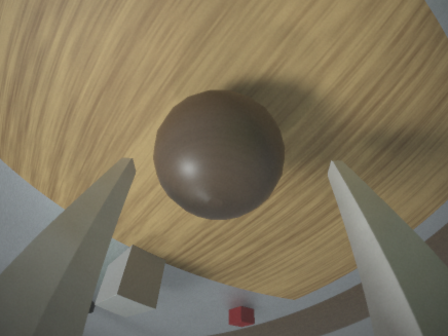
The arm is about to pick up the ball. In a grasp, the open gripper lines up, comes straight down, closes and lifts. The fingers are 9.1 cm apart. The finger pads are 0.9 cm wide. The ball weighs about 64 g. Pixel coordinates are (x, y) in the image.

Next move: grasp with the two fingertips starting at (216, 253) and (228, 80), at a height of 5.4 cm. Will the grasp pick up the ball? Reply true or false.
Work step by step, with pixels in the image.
Way in: clear.
The fingers overlap it by 0.5 cm from their tips.
They meet a corner or a slope.
That's too steep for friction to hold.
Answer: false
